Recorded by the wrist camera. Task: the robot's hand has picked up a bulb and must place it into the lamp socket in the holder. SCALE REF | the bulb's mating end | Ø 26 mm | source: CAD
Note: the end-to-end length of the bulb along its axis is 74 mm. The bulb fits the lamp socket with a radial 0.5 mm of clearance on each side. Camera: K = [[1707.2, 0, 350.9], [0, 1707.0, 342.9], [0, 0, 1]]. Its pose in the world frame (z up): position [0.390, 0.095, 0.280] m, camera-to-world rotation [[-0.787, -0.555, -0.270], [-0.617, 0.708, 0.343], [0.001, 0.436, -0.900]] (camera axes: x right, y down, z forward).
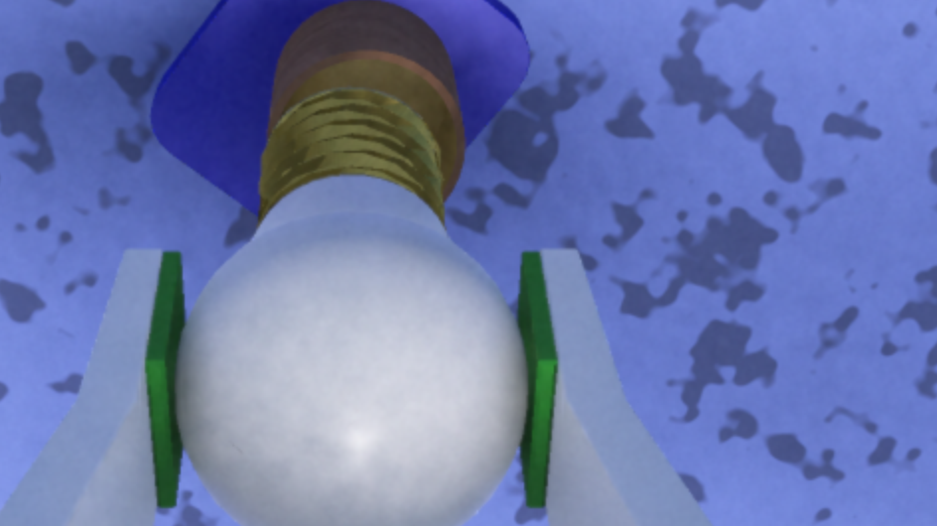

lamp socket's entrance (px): (365, 147)
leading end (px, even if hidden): (351, 162)
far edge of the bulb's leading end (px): (352, 232)
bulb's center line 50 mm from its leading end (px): (351, 371)
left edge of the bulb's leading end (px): (269, 163)
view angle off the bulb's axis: 30°
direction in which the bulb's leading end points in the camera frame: [0.00, -0.58, 0.81]
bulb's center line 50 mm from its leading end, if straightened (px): (351, 308)
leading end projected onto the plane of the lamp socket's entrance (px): (351, 139)

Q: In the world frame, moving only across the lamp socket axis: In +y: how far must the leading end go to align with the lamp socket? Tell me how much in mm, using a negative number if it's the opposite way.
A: 0

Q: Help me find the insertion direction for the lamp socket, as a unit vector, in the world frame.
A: [0.00, 0.00, -1.00]

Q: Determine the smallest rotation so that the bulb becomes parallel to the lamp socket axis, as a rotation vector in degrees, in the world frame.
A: [8, 6, 0]

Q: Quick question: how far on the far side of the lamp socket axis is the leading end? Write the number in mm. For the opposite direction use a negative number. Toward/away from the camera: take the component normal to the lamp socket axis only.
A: -1

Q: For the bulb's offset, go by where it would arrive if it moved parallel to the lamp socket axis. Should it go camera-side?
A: No.

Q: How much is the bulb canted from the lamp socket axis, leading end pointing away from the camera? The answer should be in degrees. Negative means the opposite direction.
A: -10

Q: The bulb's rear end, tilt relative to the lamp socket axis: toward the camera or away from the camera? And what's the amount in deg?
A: away, 10°

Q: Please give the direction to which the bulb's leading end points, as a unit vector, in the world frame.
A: [0.10, -0.13, -0.99]
